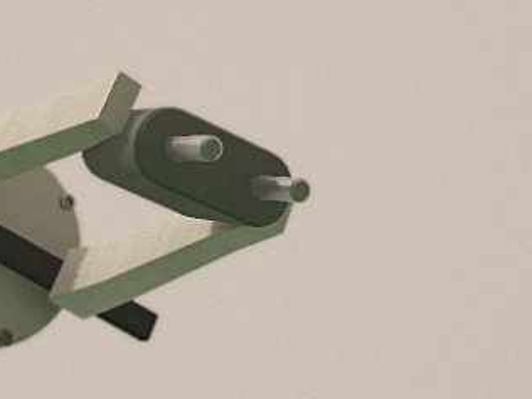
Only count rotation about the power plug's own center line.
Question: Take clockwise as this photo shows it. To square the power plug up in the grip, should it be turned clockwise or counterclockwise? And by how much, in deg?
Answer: Clockwise, 8 degrees

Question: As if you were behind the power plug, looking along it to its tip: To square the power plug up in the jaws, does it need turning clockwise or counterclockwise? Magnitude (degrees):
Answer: Counterclockwise, 8 degrees

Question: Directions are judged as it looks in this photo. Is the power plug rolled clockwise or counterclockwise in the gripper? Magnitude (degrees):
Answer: Counterclockwise, 8 degrees
